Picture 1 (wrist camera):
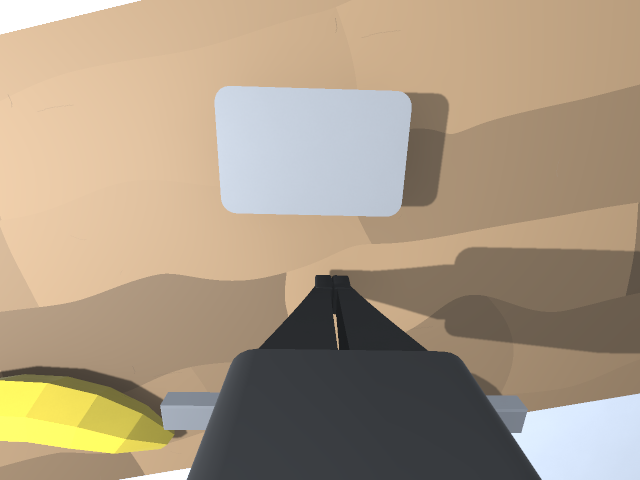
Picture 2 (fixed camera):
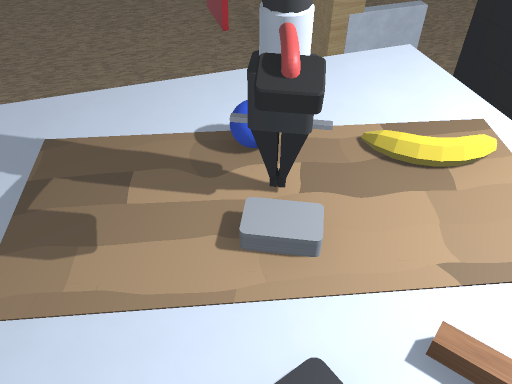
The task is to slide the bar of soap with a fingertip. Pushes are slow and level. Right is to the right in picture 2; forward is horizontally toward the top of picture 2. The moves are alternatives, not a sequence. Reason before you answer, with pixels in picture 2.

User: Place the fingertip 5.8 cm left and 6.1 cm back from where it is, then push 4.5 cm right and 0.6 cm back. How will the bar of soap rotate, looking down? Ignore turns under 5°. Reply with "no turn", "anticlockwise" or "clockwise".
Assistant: Center of mass: (282, 226)
Path: (223, 222) to (266, 226)
Looking along the push, its line passes 0.1 cm left of the center of mass.
That leaves almost no lever to turn it.
Answer: no turn

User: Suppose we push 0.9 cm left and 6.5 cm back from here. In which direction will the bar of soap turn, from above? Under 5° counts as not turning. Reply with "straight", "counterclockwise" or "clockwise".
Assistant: Center of mass: (282, 226)
Path: (277, 182) to (271, 224)
Looking along the push, its line passes 1.1 cm right of the center of mass.
Pushing on the right turns it counterclockwise.
Answer: counterclockwise
